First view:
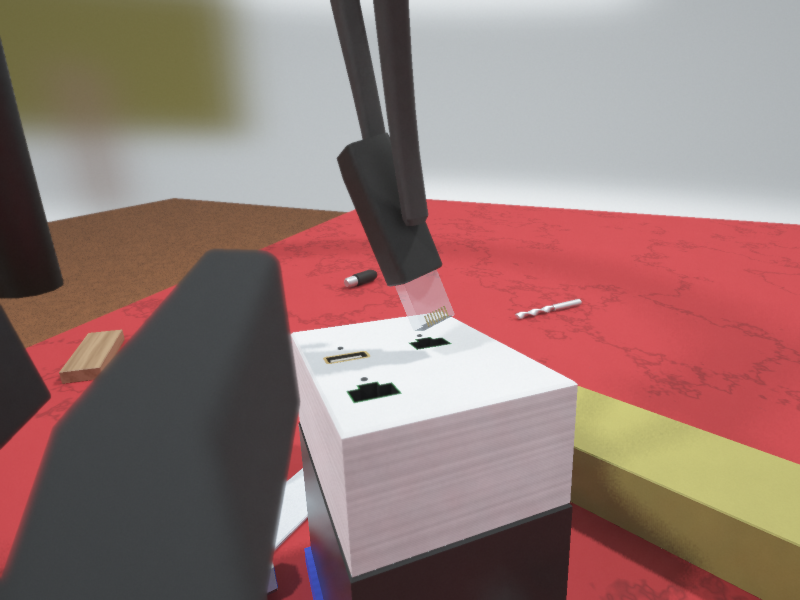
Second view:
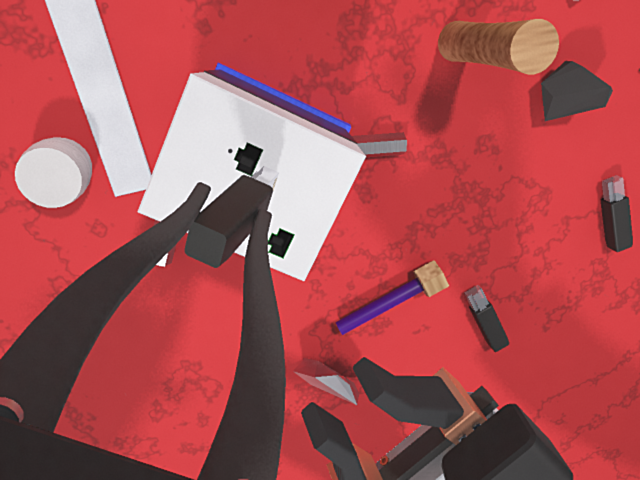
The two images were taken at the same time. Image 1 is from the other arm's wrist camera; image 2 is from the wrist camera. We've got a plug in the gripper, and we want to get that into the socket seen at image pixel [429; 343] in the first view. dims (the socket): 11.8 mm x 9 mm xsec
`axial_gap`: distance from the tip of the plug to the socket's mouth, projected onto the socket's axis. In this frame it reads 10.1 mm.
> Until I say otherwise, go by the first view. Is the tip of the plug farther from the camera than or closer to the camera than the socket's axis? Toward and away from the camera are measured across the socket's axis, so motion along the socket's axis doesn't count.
Closer

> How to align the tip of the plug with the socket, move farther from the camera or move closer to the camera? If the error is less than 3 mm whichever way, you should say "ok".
Farther

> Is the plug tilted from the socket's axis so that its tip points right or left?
Right

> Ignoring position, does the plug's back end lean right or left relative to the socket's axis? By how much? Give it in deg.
Left, 21°

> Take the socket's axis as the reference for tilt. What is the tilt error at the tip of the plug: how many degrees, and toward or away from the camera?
5° toward the camera

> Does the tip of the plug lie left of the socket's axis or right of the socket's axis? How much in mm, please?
Right, 1.5 mm
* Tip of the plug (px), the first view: (434, 323)
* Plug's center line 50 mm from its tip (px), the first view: (368, 163)
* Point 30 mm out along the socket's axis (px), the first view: (427, 252)
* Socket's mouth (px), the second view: (249, 159)
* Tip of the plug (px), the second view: (268, 181)
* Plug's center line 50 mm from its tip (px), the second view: (212, 237)
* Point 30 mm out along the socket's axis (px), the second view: (243, 173)
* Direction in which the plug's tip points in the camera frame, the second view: [0.28, -0.45, 0.85]
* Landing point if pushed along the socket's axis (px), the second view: (269, 176)
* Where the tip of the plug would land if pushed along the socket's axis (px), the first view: (434, 355)
